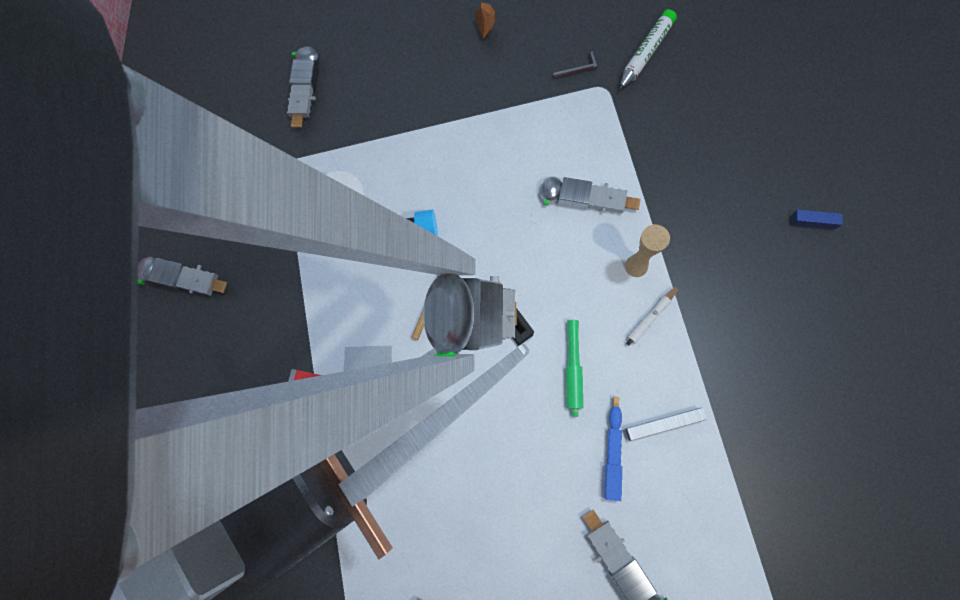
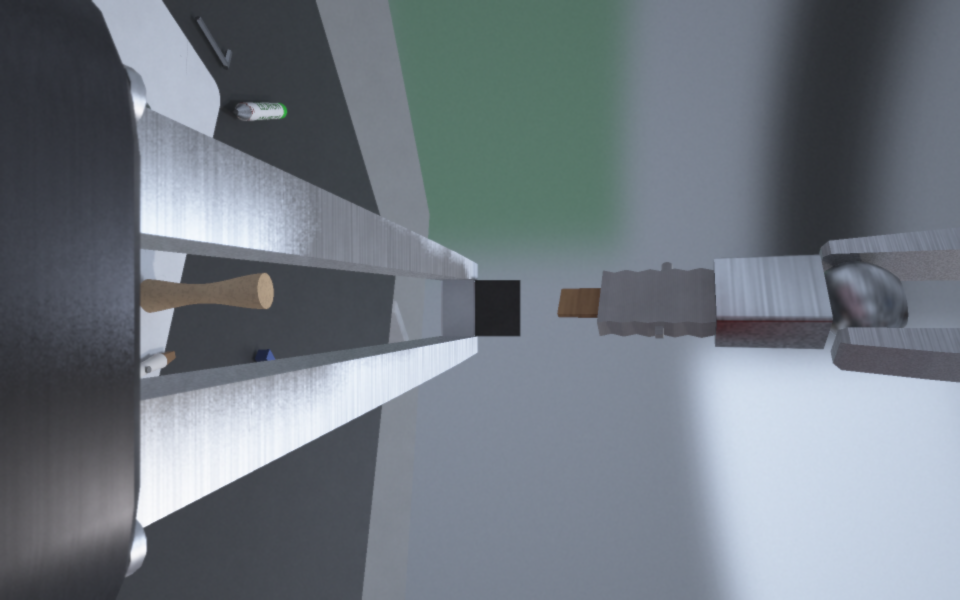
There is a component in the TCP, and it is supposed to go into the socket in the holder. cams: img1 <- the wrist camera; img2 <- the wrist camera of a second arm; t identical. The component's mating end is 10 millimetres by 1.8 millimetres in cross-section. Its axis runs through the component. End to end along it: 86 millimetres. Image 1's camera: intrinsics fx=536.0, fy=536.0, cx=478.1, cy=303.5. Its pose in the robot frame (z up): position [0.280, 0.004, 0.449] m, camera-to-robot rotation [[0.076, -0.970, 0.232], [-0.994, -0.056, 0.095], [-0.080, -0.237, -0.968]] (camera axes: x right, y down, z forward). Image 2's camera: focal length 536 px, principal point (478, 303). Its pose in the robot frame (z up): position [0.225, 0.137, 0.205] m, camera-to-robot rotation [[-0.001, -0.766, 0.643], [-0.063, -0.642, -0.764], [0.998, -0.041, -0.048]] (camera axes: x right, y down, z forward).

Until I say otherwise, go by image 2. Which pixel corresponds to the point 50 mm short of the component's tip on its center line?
(739, 301)
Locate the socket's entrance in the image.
(520, 308)
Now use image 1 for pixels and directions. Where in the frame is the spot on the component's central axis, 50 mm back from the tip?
(478, 313)
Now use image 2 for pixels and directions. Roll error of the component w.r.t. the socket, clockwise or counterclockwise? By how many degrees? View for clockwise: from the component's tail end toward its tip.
clockwise, 38°
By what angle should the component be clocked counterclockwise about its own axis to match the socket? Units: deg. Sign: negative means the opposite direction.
+38
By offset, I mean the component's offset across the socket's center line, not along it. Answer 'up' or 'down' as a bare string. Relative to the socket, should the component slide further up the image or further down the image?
down
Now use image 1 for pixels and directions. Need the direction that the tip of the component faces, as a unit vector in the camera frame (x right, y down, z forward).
[0.31, 0.01, 0.95]
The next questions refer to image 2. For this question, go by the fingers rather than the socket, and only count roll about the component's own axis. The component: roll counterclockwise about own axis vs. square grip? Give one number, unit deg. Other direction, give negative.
0
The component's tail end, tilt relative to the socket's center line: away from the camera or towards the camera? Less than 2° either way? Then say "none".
towards
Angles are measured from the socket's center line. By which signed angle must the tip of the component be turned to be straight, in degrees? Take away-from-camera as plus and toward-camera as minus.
-19°
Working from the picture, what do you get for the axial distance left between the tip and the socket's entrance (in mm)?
12.2 mm
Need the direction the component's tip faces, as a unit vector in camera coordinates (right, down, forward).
[-0.93, 0.00, 0.36]
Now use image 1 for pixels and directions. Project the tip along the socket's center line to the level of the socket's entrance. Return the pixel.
(514, 318)
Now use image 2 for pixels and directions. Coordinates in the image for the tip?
(559, 302)
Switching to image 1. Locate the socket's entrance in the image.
(515, 322)
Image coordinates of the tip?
(514, 313)
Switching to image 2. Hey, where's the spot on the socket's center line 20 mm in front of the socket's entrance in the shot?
(585, 308)
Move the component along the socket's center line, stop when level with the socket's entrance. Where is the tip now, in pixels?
(519, 302)
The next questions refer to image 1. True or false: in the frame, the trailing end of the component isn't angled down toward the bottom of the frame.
False
